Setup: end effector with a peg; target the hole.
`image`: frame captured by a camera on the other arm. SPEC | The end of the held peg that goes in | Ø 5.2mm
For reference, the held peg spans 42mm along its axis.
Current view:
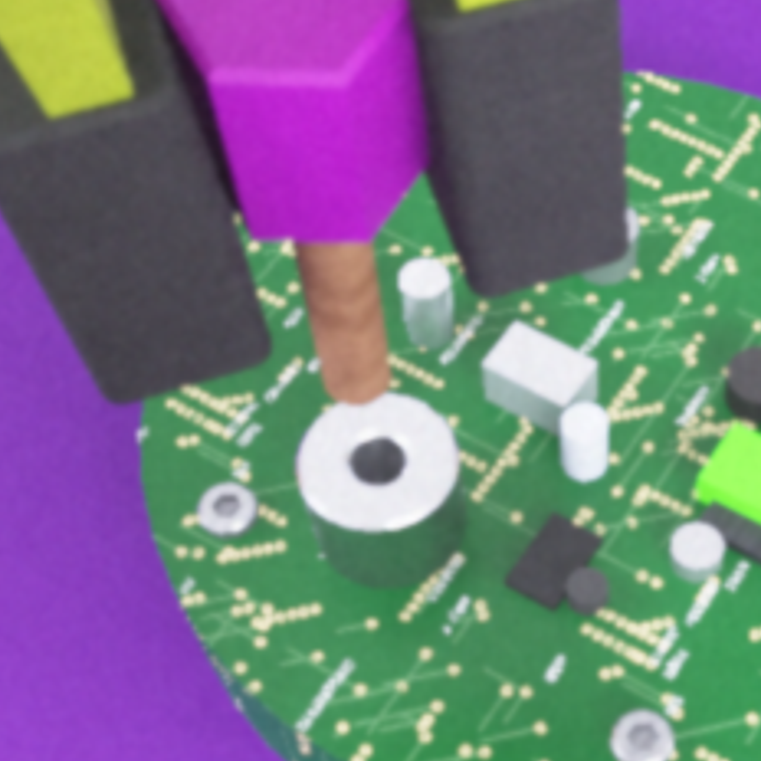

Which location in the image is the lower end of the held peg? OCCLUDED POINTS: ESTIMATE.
(358, 379)
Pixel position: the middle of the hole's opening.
(377, 457)
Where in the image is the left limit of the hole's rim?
(347, 463)
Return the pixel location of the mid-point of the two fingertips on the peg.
(341, 228)
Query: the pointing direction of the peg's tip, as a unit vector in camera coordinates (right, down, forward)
[-0.08, 0.37, 0.93]
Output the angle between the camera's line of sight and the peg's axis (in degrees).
29
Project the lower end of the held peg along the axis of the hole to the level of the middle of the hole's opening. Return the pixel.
(391, 534)
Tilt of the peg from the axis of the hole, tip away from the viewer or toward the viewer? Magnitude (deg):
7 deg away
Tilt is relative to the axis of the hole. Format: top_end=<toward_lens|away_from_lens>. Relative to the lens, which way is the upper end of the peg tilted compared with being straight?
top_end=toward_lens
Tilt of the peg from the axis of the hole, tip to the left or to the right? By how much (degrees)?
1 deg left
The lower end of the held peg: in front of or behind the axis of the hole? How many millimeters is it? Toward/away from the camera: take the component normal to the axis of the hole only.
8.5 mm in front
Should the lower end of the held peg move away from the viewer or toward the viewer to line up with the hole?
away
